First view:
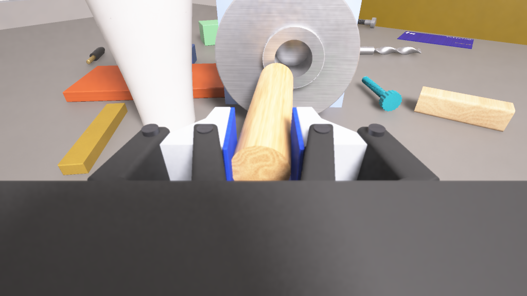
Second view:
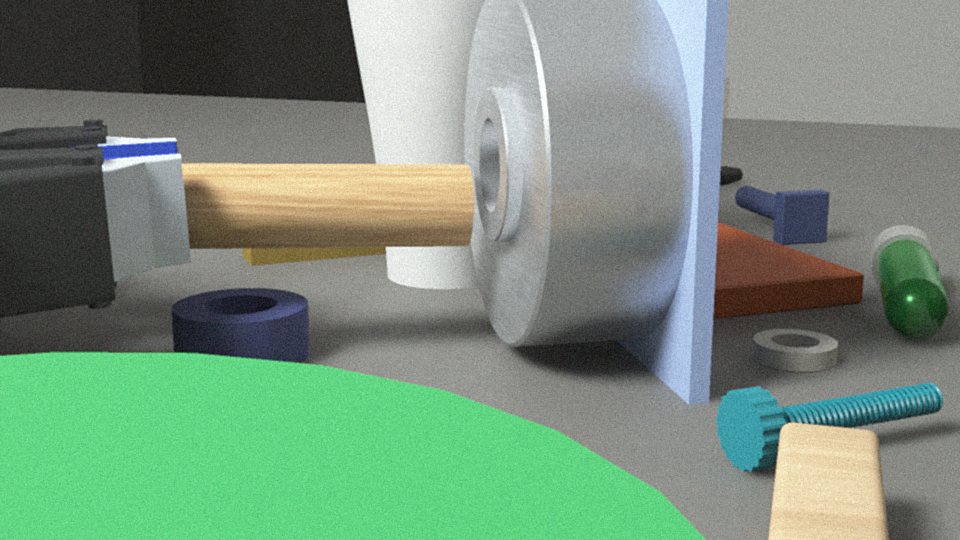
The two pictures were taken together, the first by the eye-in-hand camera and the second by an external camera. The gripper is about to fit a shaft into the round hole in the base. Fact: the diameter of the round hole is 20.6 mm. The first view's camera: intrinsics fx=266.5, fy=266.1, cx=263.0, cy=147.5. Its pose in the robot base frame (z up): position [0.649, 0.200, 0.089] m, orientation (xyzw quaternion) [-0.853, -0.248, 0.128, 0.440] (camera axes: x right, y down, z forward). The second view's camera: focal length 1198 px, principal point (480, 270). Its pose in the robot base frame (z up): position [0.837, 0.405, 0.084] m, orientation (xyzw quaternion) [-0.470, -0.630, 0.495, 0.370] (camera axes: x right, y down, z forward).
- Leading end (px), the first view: (276, 79)
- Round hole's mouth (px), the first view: (293, 59)
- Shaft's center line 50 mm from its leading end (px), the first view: (268, 121)
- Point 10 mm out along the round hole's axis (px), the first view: (293, 65)
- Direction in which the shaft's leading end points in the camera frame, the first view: [0.10, -0.55, 0.83]
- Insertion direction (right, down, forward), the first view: [0.06, -0.58, 0.81]
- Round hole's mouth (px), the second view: (489, 165)
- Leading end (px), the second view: (466, 205)
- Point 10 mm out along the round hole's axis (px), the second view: (444, 166)
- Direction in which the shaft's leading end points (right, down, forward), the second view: [0.98, -0.01, 0.18]
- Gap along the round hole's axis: 3.2 mm
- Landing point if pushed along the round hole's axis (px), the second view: (480, 204)
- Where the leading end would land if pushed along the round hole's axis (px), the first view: (276, 77)
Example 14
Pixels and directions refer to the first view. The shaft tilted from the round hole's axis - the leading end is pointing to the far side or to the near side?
Far side
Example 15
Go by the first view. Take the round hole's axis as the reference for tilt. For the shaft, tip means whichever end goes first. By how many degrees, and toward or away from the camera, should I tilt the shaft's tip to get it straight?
2 degrees, toward the camera.
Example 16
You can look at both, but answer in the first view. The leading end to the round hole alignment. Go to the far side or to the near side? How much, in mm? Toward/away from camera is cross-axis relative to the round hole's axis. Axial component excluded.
Near side, 10.0 mm
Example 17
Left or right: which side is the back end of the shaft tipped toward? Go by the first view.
Left
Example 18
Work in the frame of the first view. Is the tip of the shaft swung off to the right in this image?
Yes.
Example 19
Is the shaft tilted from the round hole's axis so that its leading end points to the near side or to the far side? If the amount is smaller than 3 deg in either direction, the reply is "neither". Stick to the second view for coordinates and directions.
neither
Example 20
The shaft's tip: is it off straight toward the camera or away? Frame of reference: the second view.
Toward, by 2°.
